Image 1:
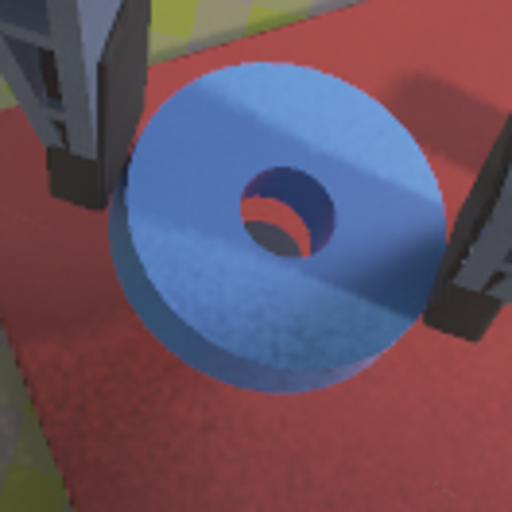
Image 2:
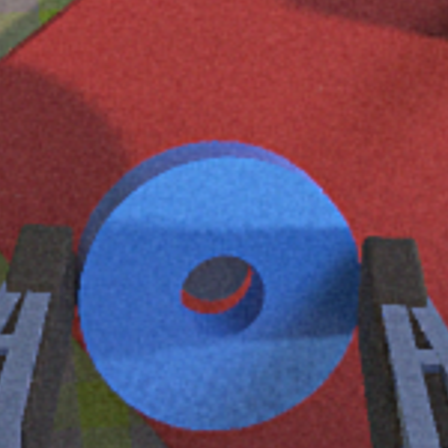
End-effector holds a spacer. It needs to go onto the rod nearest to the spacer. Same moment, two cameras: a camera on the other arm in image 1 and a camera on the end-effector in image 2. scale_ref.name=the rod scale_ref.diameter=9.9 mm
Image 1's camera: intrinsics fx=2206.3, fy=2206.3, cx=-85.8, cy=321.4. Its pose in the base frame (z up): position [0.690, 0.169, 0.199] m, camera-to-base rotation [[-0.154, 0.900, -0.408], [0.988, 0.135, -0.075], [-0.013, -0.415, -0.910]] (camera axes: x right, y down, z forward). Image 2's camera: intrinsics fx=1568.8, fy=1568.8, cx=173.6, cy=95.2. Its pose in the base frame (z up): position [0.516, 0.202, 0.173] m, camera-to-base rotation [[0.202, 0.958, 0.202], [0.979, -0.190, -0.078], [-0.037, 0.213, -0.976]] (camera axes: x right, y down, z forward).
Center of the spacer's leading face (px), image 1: (264, 241)
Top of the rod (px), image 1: (257, 260)
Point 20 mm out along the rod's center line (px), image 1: (283, 174)
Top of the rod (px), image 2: (210, 264)
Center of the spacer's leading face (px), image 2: (211, 274)
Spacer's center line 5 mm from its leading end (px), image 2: (218, 288)
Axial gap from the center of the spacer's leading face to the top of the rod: 4.5 mm
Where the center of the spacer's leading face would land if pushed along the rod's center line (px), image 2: (211, 263)
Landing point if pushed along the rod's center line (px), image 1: (259, 259)
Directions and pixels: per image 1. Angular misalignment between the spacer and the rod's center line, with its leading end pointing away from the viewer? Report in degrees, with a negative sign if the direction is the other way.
1
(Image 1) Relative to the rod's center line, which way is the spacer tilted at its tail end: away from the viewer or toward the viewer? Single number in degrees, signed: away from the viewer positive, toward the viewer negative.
-1
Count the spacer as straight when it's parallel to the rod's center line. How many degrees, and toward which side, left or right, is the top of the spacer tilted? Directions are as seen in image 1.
11 degrees, right
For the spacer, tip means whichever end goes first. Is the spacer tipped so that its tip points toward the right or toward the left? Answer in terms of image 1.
Its tip points toward the left.
